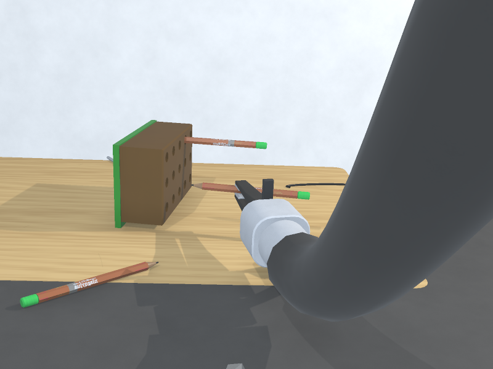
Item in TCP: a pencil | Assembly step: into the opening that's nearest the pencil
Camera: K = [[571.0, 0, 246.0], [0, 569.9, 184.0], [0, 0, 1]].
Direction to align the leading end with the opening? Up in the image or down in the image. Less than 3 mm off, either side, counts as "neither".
neither
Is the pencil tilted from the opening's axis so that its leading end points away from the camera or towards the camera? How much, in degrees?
Away, 1°
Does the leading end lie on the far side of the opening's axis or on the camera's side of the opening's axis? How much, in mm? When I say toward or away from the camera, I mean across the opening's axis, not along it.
Unclear from this view: somewhere between 14.0 mm to the camera's side and 6.0 mm to the far side. A closer look or another angle would help.
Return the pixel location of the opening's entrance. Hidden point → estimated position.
(166, 182)
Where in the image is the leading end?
(190, 184)
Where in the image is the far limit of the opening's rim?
(168, 182)
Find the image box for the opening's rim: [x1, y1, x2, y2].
[165, 177, 168, 187]
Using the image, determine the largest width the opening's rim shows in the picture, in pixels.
10 px
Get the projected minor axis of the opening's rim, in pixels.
3 px
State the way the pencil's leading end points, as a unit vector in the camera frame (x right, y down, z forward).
[-0.99, -0.09, 0.13]
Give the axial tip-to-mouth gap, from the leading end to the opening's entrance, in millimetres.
28.6 mm
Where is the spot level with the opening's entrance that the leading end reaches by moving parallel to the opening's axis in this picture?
(167, 183)
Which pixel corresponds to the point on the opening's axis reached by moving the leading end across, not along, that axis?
(190, 184)
